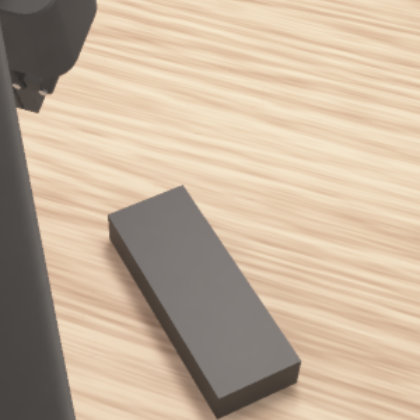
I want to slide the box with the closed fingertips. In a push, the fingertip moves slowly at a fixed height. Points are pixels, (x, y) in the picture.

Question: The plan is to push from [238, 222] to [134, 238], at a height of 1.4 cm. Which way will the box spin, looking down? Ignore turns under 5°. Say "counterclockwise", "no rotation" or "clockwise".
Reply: counterclockwise
